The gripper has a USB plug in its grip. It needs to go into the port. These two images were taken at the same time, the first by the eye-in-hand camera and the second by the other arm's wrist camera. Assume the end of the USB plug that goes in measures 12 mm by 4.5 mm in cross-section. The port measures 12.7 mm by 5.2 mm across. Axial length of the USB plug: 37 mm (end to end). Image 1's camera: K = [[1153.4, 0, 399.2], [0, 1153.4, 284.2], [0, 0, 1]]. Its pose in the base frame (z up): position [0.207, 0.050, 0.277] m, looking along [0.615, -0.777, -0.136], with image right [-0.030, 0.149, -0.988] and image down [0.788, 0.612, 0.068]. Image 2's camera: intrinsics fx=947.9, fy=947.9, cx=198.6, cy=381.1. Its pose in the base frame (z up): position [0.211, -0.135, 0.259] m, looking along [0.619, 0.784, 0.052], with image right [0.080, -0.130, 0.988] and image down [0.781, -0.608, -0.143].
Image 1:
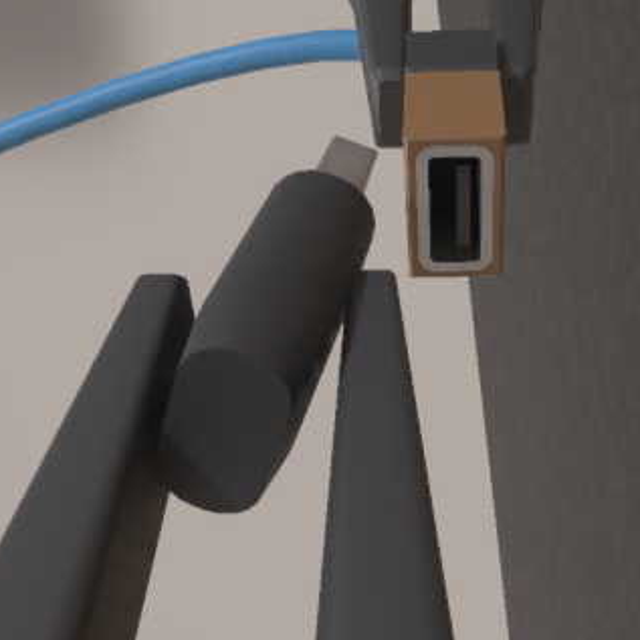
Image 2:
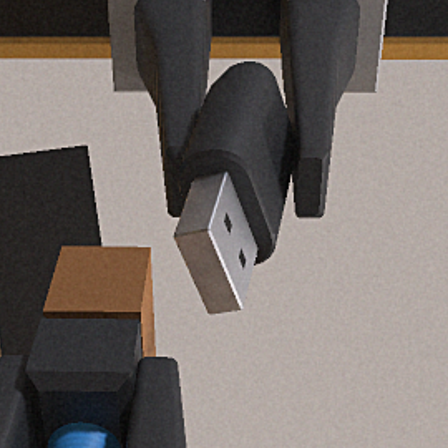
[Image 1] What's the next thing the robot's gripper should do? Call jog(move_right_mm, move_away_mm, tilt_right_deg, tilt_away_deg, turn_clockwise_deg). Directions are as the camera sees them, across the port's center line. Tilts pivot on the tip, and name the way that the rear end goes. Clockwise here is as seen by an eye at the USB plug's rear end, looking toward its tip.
jog(11.4, 2.8, 9, 6, -19)
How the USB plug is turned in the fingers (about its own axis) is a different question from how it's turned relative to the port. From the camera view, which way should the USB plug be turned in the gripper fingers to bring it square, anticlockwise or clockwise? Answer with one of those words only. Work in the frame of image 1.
anticlockwise
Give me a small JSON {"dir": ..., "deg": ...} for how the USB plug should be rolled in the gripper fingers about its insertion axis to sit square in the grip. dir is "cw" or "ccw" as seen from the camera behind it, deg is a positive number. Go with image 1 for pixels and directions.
{"dir": "ccw", "deg": 20}
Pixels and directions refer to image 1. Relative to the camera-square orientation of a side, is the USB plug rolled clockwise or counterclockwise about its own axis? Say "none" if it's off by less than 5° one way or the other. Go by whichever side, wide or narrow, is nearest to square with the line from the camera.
counterclockwise
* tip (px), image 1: [339, 194]
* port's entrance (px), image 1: [455, 210]
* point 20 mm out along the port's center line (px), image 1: [459, 342]
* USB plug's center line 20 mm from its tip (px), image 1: [285, 303]
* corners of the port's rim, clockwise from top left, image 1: [427, 157], [481, 155], [480, 261], [430, 262]
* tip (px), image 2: [208, 274]
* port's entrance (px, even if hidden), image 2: [112, 309]
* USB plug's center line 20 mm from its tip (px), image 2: [237, 178]
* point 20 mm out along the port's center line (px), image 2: [128, 224]
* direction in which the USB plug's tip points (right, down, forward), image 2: [-0.19, 0.70, -0.69]
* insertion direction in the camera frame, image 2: [-0.04, 0.62, -0.78]
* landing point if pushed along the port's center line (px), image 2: [208, 284]
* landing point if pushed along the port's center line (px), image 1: [340, 182]
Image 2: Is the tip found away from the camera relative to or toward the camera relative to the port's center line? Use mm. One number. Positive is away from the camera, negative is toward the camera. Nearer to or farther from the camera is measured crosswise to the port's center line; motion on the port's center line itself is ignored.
-5.2
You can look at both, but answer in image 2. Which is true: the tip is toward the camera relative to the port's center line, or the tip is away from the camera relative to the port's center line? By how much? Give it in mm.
5.2 mm toward
